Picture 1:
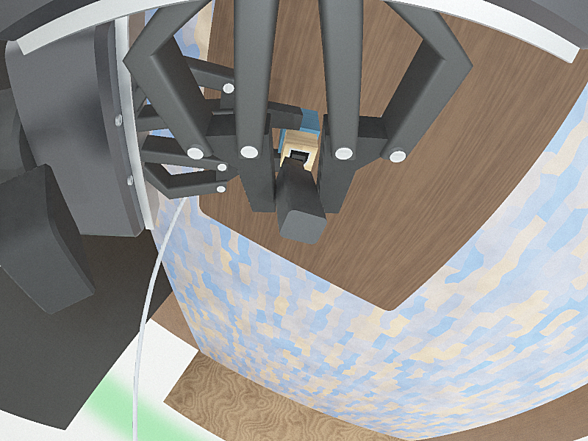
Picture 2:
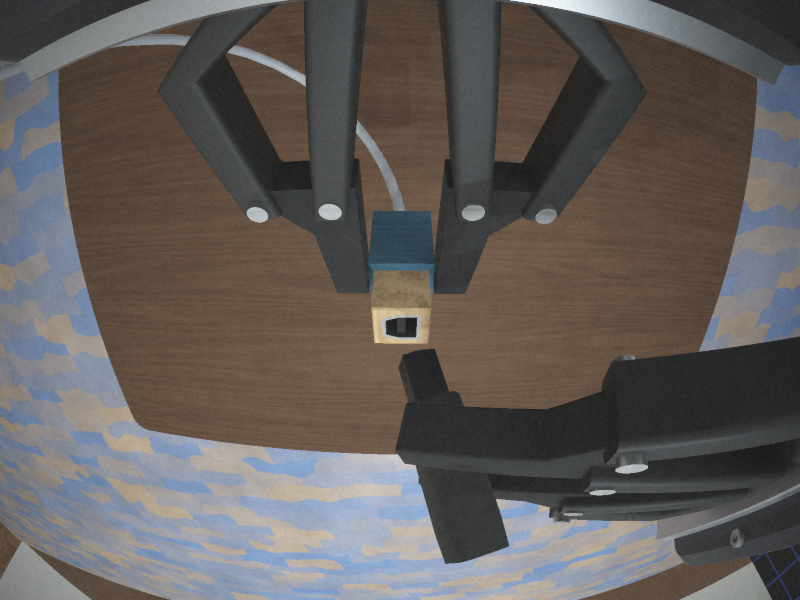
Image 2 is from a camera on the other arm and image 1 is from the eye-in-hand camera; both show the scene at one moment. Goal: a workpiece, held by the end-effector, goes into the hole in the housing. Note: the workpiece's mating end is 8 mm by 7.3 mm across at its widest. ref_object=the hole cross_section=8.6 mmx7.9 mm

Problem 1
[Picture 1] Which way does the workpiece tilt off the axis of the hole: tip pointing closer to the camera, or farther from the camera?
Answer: farther
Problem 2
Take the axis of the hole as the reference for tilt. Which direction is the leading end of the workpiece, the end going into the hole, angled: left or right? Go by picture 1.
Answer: left
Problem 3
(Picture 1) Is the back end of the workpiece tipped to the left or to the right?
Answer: right
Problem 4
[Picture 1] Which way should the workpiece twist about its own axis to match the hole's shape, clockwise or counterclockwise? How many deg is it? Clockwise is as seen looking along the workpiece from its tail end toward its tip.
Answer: 10 degrees counterclockwise
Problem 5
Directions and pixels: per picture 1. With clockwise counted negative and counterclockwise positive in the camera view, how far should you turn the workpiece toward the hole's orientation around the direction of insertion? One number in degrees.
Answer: +10°
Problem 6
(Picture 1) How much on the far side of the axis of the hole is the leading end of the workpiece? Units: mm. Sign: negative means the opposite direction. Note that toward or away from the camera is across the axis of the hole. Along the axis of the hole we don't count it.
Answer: -4
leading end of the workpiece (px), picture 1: (290,166)
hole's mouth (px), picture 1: (298,158)
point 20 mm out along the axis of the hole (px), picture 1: (298,185)
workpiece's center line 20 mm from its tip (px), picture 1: (295,187)
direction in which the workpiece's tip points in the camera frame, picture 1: [-0.09, -0.56, 0.82]
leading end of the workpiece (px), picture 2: (415,358)
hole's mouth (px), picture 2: (401,327)
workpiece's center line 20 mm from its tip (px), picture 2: (440,439)
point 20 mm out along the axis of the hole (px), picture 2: (400,398)
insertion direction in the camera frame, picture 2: [0.01, -0.76, 0.64]
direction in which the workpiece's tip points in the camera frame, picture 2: [-0.24, -0.77, 0.58]
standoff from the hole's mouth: 12 mm
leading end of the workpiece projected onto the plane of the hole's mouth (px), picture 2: (414,317)
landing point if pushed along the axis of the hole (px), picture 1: (291,150)
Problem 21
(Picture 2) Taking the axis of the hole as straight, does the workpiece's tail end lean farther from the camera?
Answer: yes
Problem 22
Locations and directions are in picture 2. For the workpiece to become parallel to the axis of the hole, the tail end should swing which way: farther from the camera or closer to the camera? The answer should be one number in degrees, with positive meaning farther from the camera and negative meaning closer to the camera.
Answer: -3
